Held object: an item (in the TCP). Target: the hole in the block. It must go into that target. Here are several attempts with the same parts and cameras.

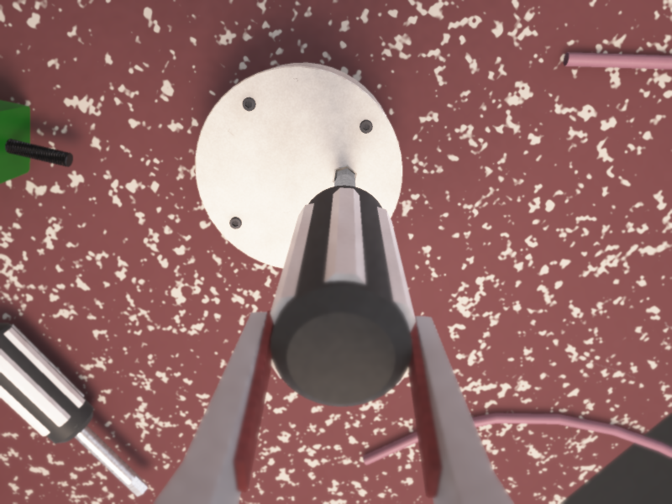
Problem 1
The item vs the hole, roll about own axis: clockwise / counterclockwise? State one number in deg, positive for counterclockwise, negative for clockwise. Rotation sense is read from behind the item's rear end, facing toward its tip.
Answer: 0.0

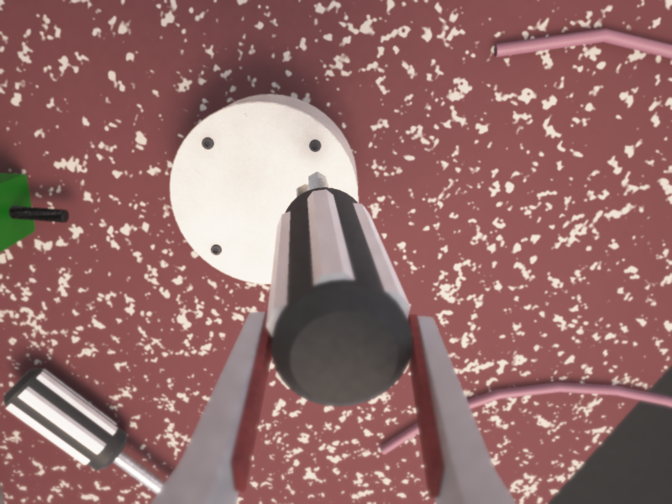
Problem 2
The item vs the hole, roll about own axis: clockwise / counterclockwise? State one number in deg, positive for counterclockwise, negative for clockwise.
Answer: 0.0

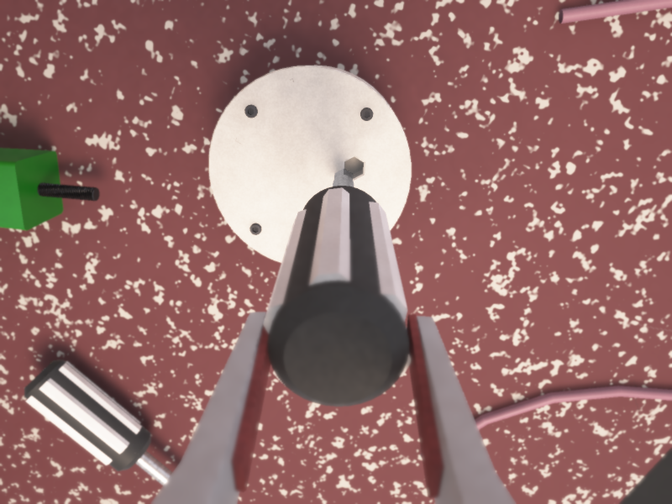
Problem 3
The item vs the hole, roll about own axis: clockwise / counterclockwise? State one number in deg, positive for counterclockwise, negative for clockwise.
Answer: 0.7

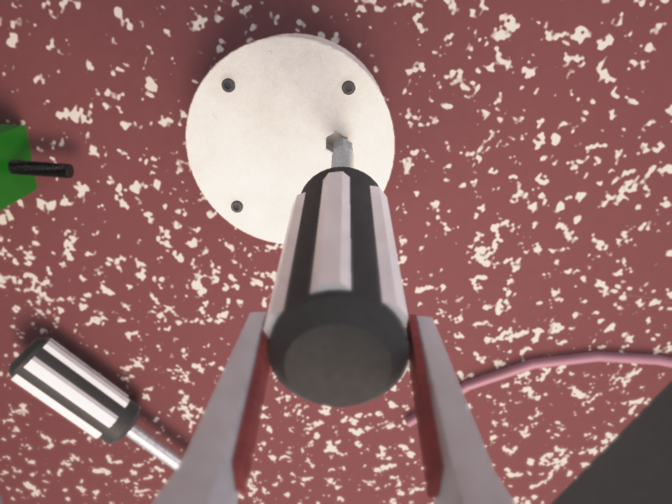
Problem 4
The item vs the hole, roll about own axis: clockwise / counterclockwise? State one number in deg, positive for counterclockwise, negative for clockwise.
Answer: 0.0
